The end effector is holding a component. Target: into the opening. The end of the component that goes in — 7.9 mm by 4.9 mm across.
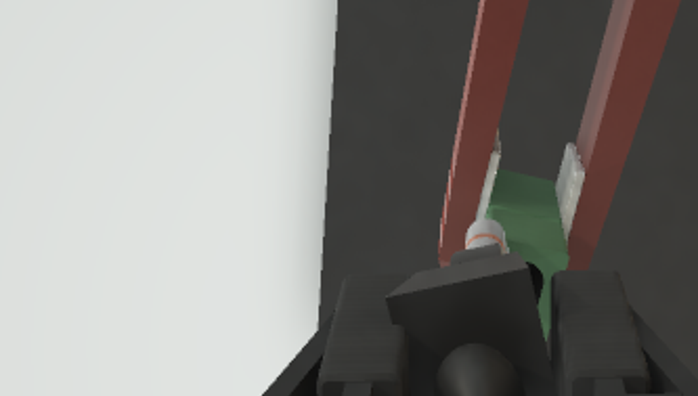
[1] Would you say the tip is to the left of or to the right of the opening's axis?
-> left
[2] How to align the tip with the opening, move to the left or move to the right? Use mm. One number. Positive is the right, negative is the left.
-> +3.4
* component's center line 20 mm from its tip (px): [486, 296]
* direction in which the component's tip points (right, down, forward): [0.01, -0.35, 0.94]
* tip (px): [488, 247]
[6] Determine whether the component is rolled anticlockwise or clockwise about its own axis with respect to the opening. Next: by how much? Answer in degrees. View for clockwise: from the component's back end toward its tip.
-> 26° anticlockwise
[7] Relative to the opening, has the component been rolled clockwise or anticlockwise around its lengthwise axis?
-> anticlockwise
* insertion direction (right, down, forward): [-0.02, -0.40, 0.92]
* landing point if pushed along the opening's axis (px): [488, 245]
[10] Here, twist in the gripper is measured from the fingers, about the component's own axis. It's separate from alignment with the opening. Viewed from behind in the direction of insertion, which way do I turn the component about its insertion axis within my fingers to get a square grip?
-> Clockwise
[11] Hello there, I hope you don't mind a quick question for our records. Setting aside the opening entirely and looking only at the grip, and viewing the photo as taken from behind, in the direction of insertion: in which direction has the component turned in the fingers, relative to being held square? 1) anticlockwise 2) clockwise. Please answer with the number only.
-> 1
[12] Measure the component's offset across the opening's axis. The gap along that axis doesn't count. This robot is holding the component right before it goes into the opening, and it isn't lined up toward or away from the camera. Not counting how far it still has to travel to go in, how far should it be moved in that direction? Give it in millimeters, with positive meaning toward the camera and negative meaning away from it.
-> -6.9 mm
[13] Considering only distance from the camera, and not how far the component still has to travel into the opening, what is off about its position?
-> It is too close to the camera
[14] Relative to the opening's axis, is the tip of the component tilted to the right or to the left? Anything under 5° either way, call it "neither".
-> neither
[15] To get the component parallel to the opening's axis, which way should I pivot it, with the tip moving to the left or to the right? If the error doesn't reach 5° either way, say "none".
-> none
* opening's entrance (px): [517, 293]
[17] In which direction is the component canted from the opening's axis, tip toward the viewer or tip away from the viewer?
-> away
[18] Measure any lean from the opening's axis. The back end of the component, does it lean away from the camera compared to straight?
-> No
